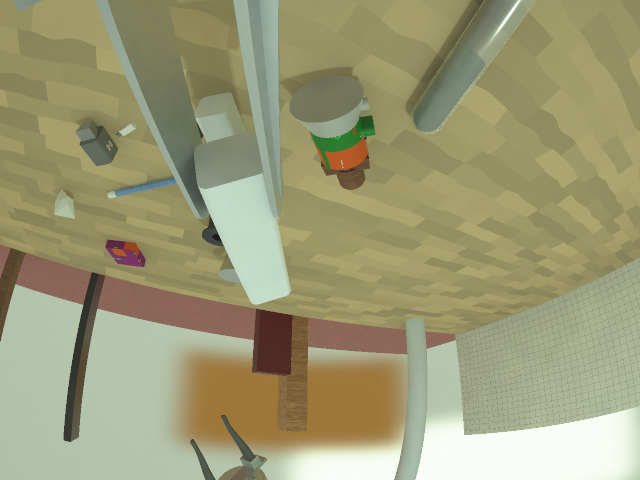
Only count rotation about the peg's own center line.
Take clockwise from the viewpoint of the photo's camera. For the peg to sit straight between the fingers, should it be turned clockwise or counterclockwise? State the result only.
Clockwise
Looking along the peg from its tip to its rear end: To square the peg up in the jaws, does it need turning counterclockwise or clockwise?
Counterclockwise
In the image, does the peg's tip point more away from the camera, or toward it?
Away
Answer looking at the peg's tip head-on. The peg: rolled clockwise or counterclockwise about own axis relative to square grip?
Clockwise
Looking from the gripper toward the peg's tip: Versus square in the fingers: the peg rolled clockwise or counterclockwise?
Counterclockwise
